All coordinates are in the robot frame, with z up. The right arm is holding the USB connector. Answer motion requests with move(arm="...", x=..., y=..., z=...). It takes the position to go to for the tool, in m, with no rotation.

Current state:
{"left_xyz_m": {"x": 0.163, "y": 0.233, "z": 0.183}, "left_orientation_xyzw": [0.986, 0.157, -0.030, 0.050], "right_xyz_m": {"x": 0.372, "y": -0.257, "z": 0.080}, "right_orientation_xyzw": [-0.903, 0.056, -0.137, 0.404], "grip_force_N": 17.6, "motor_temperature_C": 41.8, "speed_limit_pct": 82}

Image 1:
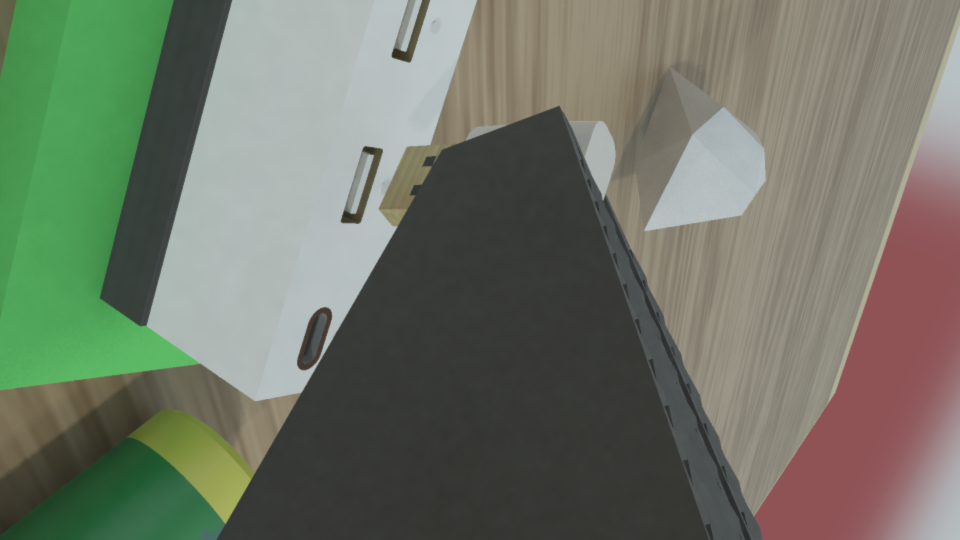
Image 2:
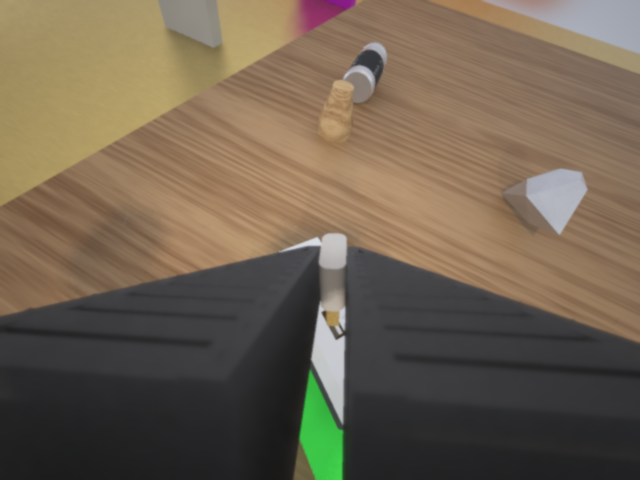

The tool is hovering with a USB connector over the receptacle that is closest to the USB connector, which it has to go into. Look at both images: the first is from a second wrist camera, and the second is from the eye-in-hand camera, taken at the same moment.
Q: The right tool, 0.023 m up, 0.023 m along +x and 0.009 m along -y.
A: move(arm="right", x=0.395, y=-0.266, z=0.103)
